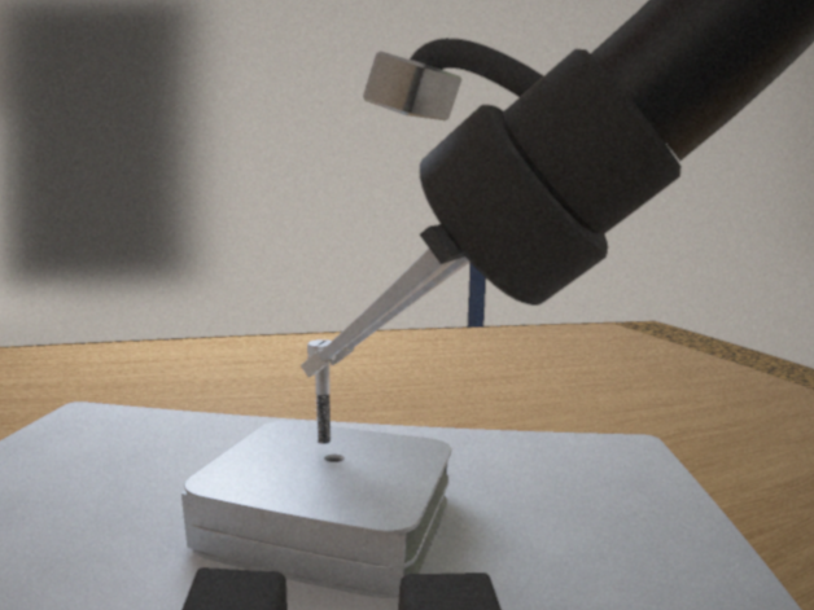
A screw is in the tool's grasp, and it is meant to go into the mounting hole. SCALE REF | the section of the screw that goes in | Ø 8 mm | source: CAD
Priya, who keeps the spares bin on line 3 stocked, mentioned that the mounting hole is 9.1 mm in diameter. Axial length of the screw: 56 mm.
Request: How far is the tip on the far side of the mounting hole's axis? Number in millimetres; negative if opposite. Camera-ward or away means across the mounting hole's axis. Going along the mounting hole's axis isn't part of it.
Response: 8
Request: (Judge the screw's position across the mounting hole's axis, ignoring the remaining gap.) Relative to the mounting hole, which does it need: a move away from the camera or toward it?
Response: toward
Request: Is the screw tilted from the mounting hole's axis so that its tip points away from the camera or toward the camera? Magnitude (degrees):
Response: away, 2 deg
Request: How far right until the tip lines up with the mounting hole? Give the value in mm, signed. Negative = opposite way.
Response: 6
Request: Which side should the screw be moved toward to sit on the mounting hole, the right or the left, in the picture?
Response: right
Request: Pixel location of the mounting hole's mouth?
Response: [334, 458]
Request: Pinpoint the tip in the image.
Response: [324, 441]
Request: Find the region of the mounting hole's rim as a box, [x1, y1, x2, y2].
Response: [326, 454, 342, 461]
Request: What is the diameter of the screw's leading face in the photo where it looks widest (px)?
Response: 14 px
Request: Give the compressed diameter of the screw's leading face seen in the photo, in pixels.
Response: 6 px
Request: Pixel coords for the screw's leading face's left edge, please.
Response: [317, 441]
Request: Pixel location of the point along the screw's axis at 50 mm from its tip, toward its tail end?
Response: [322, 353]
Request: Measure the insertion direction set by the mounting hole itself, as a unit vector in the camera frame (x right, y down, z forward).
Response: [-0.01, 0.97, 0.23]
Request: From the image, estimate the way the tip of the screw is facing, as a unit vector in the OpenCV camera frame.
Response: [0.01, 0.97, 0.26]
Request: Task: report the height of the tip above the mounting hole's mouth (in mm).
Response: 6 mm
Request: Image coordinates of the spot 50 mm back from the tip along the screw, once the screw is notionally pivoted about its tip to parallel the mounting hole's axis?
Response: [323, 353]
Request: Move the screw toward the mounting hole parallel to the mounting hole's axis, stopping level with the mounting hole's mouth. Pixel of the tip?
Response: [324, 452]
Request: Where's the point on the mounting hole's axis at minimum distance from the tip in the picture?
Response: [334, 447]
